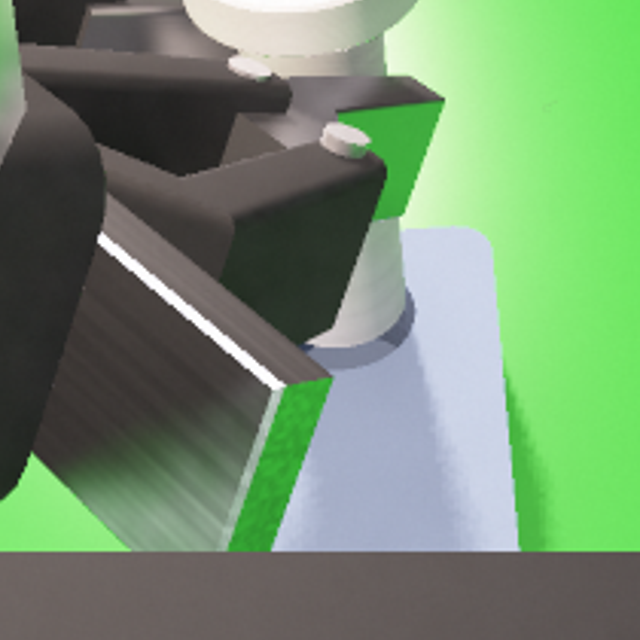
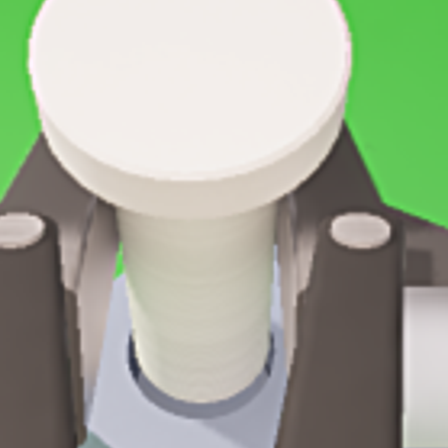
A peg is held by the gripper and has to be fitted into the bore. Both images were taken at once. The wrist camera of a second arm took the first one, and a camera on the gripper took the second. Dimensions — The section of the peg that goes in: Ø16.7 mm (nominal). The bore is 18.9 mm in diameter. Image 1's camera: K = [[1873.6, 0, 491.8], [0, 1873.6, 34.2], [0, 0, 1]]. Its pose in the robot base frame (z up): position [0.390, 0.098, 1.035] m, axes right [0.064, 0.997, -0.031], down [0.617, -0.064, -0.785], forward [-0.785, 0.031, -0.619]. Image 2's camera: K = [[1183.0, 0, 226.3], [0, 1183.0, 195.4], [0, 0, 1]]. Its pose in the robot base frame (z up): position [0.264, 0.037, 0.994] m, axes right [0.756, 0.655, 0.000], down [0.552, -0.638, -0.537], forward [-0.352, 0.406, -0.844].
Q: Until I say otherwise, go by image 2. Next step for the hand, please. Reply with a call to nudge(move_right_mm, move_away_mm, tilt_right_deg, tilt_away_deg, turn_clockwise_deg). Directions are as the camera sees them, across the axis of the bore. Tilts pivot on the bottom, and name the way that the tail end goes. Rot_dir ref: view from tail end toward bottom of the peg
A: nudge(-0.2, 0.2, 0, 0, 0)

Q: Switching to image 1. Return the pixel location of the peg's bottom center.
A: (341, 299)

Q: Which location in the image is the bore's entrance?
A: (343, 315)

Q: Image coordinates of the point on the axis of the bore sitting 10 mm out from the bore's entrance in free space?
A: (336, 260)

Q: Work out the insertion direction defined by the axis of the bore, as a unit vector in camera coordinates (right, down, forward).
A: [0.03, 0.78, 0.62]

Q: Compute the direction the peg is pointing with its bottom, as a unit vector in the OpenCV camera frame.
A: [0.03, 0.78, 0.62]

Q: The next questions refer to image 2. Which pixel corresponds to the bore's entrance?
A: (200, 349)

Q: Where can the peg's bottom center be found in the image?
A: (202, 340)

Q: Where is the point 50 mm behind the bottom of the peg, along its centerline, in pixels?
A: (192, 97)

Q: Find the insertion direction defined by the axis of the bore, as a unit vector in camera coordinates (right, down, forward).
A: [0.00, 0.54, 0.84]

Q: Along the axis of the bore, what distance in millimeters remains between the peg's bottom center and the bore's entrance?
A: 3.3 mm

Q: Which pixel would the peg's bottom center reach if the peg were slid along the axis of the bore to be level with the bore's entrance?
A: (202, 351)

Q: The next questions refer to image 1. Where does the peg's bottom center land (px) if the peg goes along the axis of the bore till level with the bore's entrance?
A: (343, 316)
